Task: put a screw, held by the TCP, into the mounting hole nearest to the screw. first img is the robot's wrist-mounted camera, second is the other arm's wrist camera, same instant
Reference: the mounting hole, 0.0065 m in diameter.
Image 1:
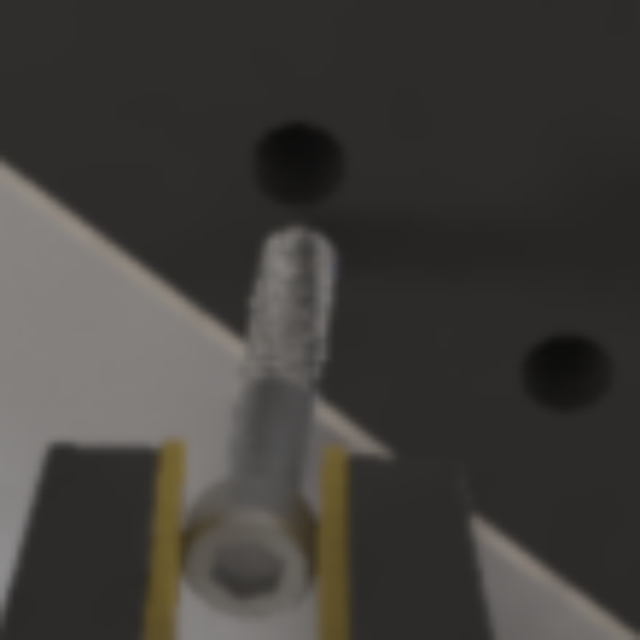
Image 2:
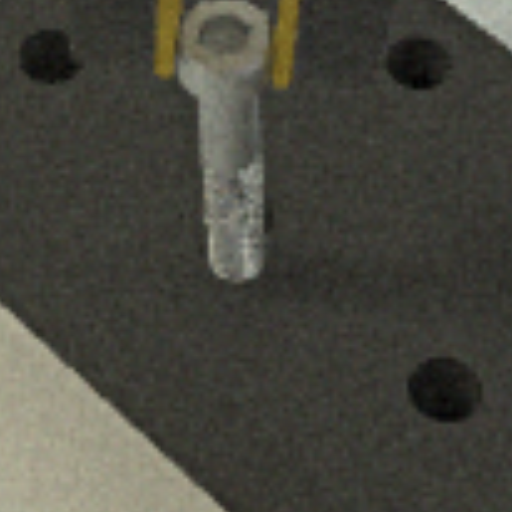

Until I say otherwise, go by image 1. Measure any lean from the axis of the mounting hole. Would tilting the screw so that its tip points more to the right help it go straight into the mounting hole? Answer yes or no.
no
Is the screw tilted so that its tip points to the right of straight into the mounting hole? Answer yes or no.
yes
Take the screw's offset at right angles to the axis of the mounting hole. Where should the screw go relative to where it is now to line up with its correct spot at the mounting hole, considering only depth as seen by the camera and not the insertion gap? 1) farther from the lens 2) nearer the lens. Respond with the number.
2
